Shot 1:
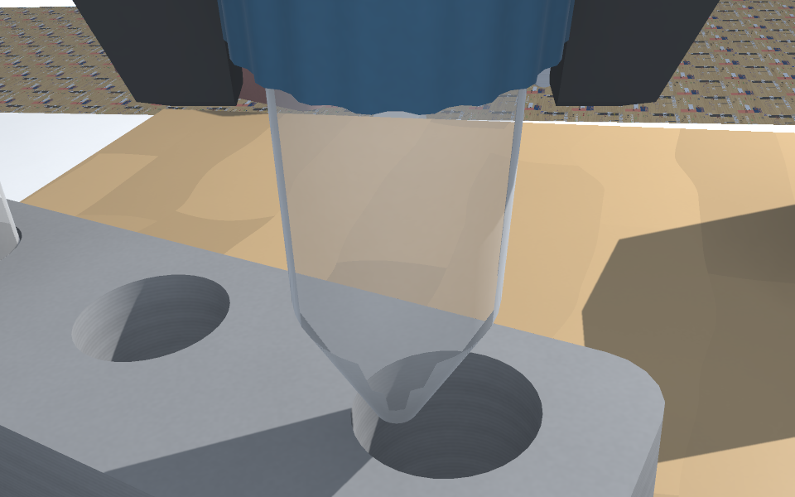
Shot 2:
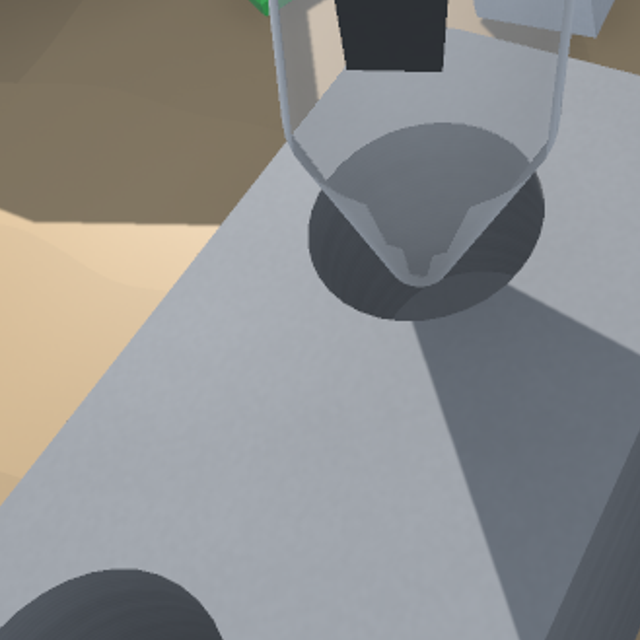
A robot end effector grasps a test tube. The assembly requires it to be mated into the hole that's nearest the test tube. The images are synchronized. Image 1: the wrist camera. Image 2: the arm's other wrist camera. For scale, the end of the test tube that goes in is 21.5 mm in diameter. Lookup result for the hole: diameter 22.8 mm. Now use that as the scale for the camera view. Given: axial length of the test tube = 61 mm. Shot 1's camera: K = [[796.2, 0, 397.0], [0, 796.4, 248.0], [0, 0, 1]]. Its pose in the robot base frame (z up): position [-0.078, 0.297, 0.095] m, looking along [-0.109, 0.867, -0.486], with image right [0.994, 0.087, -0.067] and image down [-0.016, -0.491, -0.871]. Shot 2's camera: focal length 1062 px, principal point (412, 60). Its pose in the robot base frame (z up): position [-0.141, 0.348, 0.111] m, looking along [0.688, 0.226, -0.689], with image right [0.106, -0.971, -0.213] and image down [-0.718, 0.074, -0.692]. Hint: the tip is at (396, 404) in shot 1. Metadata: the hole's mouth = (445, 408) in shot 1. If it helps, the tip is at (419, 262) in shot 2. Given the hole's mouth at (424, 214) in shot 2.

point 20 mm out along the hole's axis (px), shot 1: (438, 263)
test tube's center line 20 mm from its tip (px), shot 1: (396, 283)
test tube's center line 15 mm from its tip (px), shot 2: (420, 145)
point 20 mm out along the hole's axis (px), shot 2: (373, 68)
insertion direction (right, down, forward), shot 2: [0.21, 0.69, 0.69]
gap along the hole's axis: 0.7 mm
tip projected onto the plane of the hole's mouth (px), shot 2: (421, 266)
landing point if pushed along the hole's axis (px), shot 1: (397, 409)
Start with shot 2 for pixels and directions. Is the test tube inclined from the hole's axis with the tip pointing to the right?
no
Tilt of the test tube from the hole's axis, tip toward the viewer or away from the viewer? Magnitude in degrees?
0°
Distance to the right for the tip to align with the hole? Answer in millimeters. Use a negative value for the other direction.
+1.9
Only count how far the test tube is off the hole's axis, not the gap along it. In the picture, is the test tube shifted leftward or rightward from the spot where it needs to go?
It's shifted leftward.
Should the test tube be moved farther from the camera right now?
Yes
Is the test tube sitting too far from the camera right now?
No
